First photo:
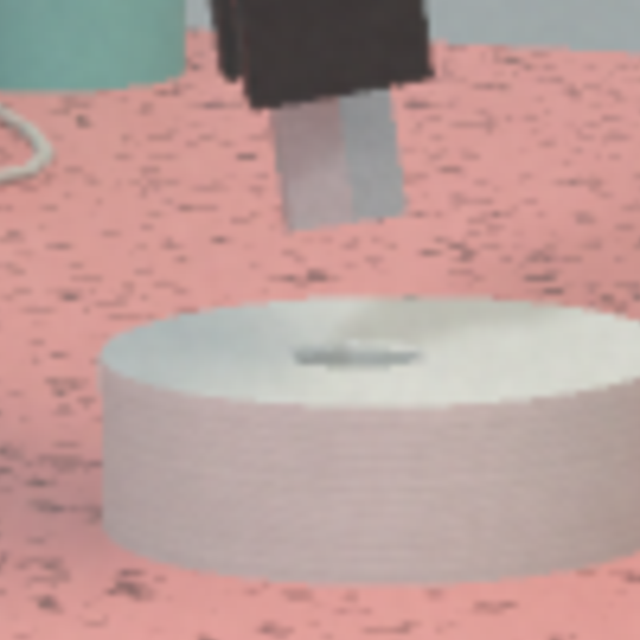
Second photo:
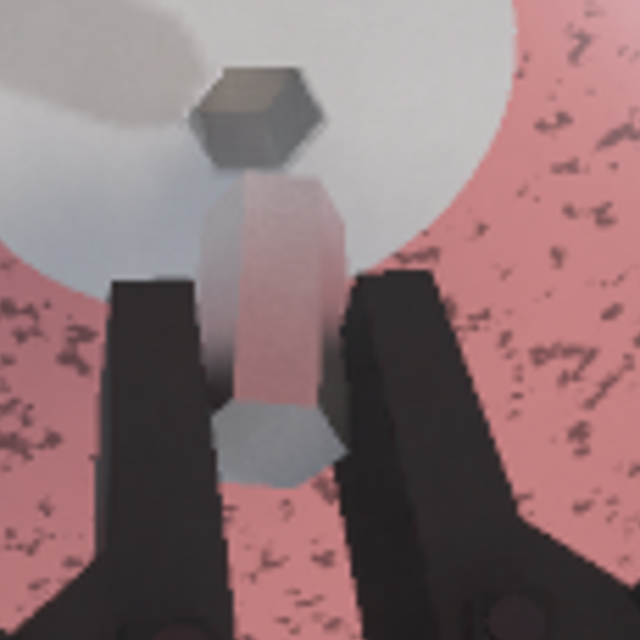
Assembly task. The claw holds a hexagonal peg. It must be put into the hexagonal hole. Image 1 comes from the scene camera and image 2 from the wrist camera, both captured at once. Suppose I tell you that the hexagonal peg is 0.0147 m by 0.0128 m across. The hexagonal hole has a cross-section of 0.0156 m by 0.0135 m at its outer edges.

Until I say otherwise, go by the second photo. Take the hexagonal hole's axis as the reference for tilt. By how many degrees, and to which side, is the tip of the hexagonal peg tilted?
12° to the right
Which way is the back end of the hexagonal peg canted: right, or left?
It's canted left.
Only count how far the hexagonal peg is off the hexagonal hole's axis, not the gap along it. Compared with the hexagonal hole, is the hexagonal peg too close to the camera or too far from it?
Too far
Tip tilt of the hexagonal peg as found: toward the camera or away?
As found, the tip is tilted 3° toward the camera.
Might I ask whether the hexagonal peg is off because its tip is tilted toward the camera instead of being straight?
Yes
